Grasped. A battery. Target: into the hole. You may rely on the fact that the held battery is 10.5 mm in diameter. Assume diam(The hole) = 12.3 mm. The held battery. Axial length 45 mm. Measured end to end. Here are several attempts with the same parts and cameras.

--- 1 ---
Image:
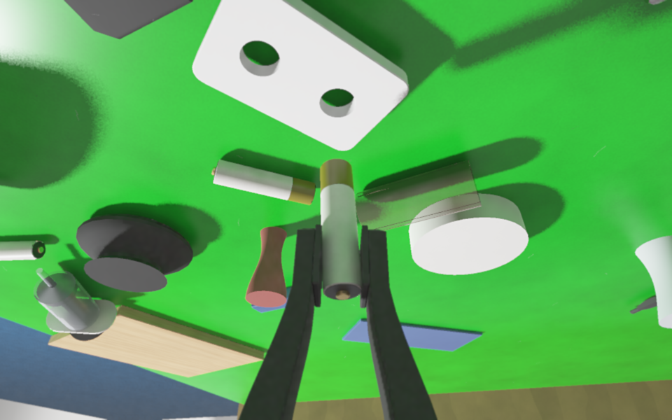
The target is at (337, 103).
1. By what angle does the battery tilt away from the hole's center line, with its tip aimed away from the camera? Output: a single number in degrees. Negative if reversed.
1
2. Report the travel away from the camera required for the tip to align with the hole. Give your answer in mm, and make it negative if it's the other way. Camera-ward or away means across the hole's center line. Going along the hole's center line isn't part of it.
-11.1

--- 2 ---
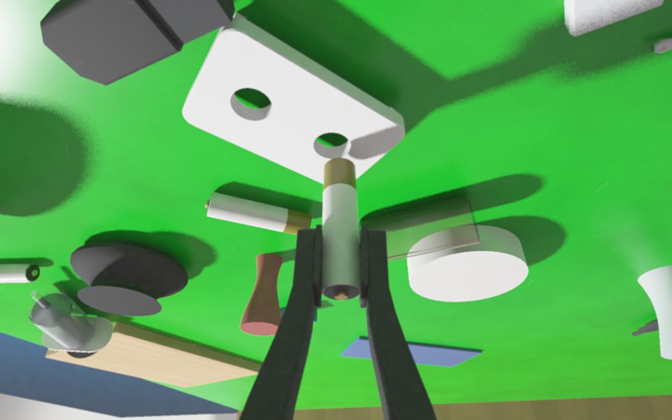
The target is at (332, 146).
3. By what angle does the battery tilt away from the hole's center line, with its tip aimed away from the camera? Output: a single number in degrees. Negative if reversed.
0
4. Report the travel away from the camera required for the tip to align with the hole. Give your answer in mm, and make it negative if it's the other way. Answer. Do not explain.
-4.6

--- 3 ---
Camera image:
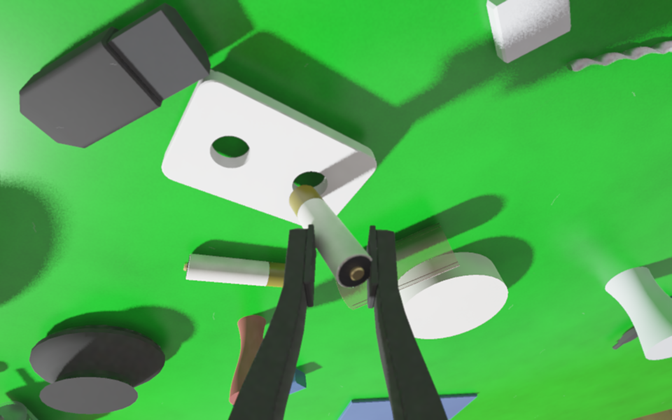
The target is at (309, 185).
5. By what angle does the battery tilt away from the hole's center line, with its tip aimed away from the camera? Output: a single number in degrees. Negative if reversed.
14
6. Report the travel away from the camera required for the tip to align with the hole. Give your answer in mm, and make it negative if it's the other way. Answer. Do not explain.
-4.0

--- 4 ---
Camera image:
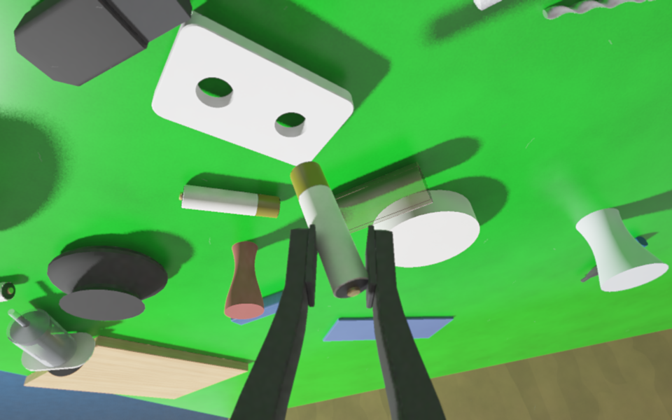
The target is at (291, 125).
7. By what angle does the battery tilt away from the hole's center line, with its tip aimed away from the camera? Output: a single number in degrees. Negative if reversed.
1
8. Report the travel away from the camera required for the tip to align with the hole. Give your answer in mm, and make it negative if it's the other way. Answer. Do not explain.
1.5

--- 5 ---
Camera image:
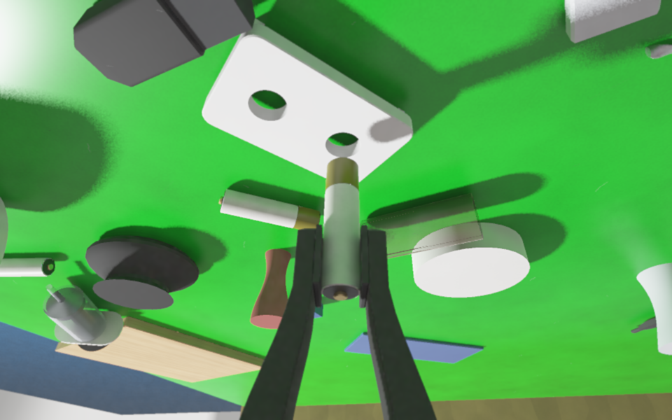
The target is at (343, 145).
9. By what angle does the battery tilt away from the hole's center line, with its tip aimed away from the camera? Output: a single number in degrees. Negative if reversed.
0
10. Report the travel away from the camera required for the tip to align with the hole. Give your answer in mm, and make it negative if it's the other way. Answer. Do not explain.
0.0
